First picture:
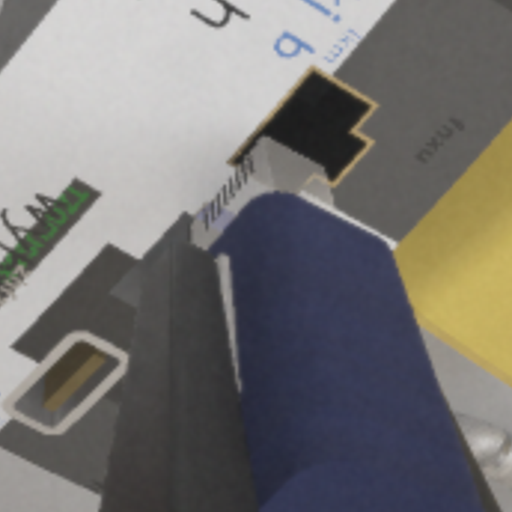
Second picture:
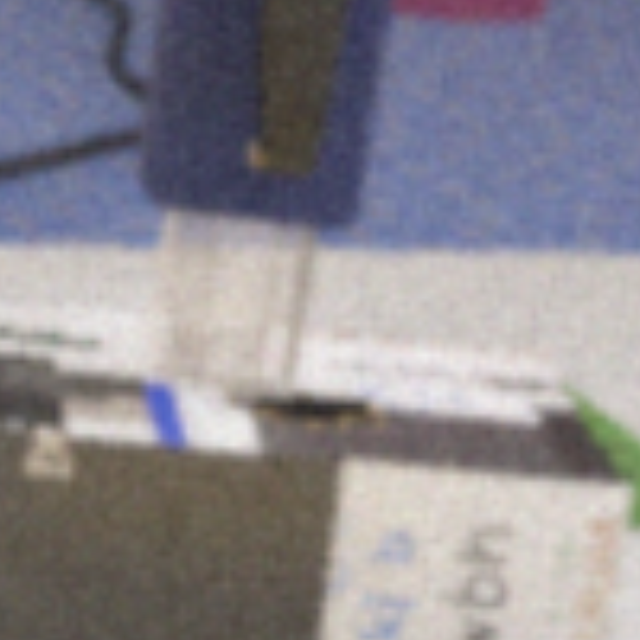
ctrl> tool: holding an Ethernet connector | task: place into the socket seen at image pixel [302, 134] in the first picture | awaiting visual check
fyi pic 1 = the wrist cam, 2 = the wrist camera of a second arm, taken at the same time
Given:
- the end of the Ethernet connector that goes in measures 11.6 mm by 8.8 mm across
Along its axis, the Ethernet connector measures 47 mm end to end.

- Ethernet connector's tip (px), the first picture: (256, 195)
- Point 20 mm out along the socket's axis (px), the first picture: (330, 259)
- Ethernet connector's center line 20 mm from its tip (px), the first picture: (279, 323)
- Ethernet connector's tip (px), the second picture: (217, 381)
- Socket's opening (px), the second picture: (301, 403)
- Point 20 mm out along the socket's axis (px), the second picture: (330, 167)
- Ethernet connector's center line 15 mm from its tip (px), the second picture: (243, 204)
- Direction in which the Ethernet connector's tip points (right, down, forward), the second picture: [-0.14, 0.98, 0.12]
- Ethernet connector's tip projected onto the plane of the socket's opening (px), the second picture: (215, 395)
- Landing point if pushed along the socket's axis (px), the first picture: (255, 188)

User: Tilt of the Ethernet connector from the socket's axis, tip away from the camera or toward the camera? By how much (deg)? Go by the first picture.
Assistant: 1° away

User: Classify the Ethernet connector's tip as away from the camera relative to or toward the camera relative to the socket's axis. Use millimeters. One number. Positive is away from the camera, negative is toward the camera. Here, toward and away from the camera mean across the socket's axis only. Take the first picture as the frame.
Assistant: 5.1

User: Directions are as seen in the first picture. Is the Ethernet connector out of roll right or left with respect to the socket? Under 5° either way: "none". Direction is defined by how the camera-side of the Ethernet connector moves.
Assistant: none

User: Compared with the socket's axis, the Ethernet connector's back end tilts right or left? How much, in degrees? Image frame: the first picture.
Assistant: 1° right

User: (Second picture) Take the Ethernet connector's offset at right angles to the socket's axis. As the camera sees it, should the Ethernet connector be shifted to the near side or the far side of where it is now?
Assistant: the far side
